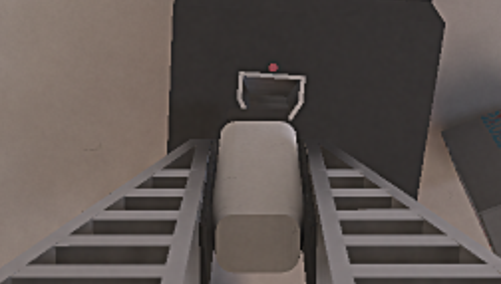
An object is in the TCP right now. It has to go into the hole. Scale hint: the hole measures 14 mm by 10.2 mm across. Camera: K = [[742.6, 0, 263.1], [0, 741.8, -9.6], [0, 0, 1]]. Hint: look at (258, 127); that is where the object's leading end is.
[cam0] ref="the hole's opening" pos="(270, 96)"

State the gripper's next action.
Tilt the object's tail end 5 deg further from the camera, pivoting on its leading end. Roll it 4 deg clockwise, as seen from its tail end. Shift the object 2.9 mm to the right and 2.8 mm nearer to the camera. Then push it straight in.
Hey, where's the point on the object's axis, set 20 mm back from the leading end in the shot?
(258, 166)
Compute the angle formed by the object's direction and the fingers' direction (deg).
0 deg
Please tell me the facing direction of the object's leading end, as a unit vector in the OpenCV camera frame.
[-0.01, -0.22, 0.98]
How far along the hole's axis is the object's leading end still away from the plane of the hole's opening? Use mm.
10.6 mm
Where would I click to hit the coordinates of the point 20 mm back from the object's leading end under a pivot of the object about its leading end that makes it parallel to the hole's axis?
(257, 174)
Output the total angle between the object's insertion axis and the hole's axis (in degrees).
5 deg
